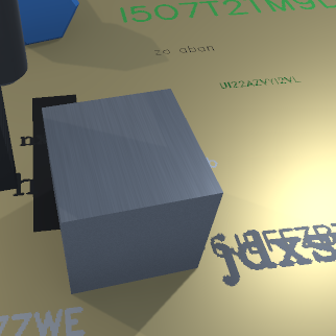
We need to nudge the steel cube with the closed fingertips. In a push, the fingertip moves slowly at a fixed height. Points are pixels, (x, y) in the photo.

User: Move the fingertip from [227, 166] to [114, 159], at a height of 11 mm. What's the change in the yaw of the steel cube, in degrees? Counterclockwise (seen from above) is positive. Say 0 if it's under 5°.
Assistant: 28

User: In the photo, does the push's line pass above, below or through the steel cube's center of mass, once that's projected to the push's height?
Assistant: Above it

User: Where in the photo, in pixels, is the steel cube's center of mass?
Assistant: [121, 189]

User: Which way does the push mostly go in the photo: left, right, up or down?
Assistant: left
